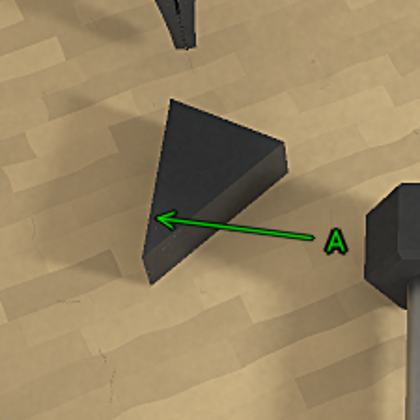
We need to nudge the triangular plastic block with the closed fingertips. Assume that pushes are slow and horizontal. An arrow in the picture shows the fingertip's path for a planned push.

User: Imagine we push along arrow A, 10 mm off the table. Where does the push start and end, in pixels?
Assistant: From [311, 238] to [158, 218]

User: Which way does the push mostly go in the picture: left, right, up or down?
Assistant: left

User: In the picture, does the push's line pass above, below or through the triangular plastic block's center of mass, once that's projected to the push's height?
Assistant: Below it

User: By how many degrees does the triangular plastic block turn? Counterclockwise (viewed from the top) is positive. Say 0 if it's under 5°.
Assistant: -35
